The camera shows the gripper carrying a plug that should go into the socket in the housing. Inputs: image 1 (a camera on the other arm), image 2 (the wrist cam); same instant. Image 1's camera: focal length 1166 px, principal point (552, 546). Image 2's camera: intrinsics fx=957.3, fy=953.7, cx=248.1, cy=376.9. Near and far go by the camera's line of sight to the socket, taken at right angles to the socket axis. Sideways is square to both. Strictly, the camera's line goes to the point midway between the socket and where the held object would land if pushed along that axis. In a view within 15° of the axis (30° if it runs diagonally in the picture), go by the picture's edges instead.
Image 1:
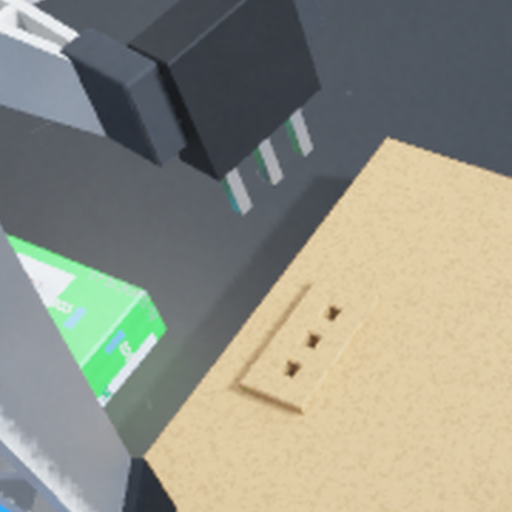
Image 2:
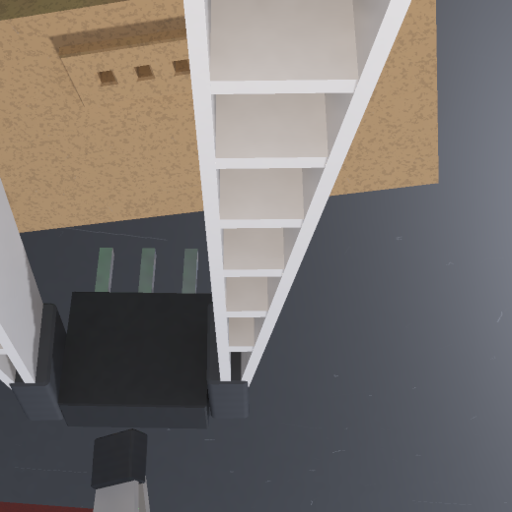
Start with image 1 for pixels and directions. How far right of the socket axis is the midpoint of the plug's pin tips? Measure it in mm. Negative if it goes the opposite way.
3.3

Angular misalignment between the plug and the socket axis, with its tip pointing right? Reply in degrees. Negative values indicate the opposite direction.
2

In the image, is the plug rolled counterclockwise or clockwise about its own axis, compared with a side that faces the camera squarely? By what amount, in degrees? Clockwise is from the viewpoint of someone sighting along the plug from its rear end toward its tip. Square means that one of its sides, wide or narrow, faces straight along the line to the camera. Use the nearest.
32° counterclockwise

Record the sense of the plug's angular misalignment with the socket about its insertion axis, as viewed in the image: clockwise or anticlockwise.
clockwise

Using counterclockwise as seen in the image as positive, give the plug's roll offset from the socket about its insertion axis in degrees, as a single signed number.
-10

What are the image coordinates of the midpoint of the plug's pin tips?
(273, 178)

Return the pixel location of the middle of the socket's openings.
(310, 339)

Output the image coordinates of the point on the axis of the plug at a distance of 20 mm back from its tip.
(237, 85)

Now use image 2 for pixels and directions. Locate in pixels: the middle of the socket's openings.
(143, 73)

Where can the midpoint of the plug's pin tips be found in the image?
(149, 251)

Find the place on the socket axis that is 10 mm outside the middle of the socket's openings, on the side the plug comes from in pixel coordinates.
(141, 110)

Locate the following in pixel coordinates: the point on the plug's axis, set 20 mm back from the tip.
(141, 343)

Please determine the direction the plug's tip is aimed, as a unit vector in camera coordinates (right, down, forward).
[0.02, -0.88, 0.47]

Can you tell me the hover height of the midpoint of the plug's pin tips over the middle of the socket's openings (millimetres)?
43.0

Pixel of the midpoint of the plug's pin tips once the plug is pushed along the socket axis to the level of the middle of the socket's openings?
(157, 79)

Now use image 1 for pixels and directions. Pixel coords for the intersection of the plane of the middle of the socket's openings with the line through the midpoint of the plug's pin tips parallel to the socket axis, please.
(325, 335)

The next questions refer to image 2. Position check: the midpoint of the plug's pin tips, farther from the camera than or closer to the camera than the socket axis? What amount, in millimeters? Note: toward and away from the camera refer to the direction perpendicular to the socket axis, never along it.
1.5 mm farther

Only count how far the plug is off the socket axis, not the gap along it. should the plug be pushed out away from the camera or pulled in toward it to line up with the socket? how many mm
pulled in toward the camera, 1.5 mm
